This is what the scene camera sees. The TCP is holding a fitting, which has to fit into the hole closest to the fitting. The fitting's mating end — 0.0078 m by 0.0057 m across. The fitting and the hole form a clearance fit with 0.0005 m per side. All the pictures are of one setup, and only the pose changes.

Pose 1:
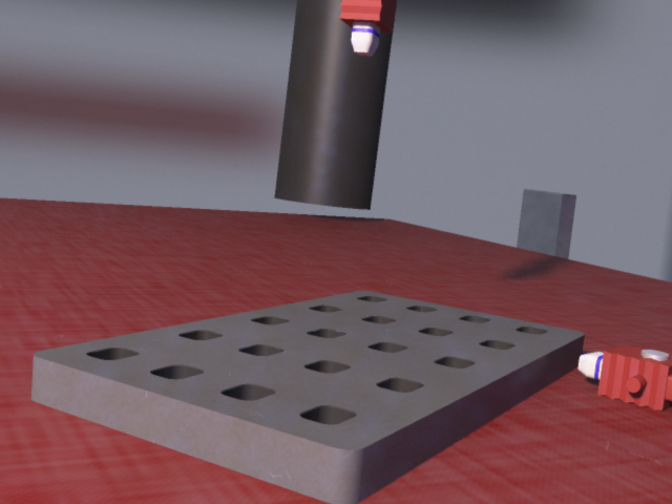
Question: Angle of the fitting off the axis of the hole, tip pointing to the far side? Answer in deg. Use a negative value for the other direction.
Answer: -3
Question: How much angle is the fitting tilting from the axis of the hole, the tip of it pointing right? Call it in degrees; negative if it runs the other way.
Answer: -1
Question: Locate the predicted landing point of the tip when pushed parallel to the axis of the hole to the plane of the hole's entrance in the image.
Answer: (338, 311)
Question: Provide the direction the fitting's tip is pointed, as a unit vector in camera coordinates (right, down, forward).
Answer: [-0.12, 0.99, 0.06]

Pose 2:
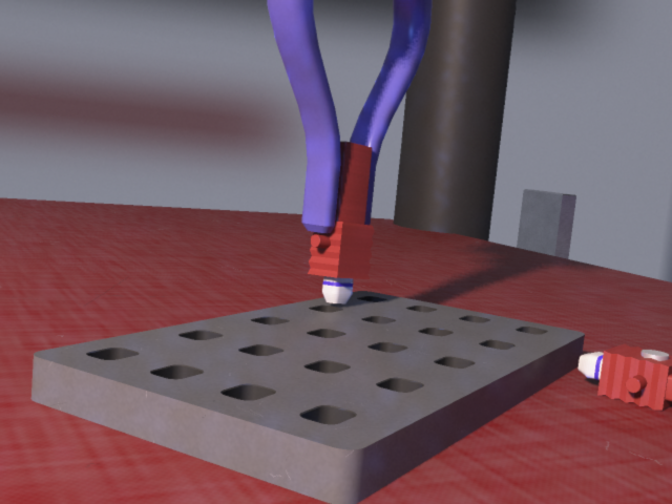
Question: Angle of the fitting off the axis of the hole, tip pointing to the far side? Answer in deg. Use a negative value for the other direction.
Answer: -6
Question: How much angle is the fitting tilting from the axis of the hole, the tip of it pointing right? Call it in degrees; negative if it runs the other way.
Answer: 0
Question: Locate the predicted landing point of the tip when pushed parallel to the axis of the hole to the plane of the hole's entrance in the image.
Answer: (335, 306)
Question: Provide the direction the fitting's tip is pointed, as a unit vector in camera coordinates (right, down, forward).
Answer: [-0.10, 1.00, 0.01]

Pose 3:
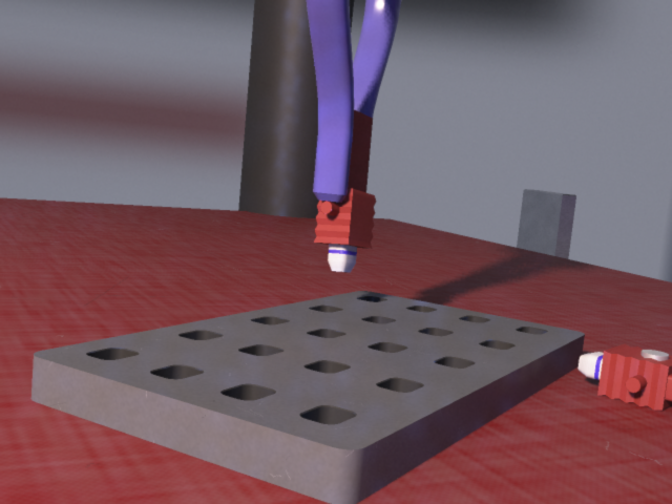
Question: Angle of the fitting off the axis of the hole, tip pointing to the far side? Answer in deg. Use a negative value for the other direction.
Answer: -9
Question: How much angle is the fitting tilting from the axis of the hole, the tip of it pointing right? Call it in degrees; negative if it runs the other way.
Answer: 0
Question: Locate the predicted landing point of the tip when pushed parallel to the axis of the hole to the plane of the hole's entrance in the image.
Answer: (337, 306)
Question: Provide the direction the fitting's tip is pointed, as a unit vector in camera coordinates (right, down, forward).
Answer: [-0.09, 1.00, -0.04]

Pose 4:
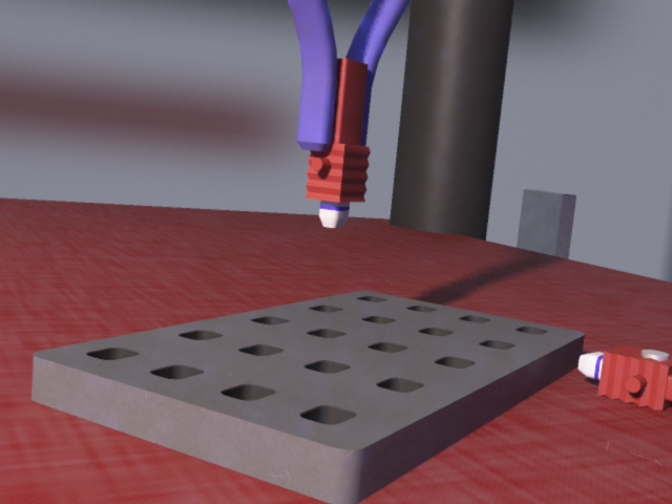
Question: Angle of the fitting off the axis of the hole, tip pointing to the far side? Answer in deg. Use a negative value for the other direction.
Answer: 0
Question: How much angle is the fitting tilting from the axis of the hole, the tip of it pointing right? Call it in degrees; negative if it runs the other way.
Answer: 0
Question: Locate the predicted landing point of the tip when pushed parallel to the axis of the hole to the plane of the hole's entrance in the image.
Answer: (325, 308)
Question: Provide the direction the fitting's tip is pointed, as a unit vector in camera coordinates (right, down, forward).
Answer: [-0.09, 0.99, 0.12]
